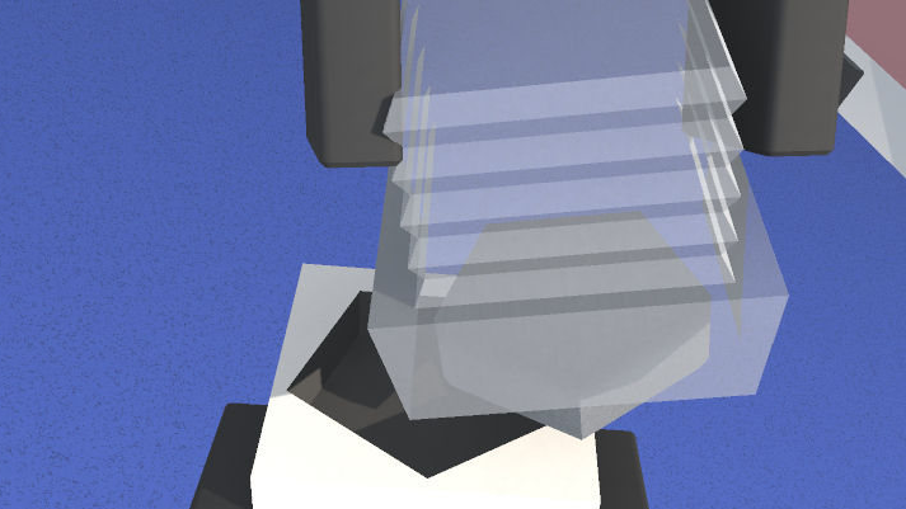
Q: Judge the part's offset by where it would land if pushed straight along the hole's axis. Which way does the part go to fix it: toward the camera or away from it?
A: Toward the camera, 2.2 mm.
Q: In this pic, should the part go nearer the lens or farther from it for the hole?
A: Nearer
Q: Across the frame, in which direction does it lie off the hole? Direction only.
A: right
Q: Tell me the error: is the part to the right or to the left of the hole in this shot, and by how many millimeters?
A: To the right, 15.7 millimeters
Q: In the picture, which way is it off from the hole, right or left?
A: right
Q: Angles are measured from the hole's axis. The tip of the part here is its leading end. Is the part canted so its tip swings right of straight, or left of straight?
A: Right
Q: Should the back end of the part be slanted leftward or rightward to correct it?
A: It should be slanted rightward.
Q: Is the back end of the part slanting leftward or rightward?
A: It slants leftward.
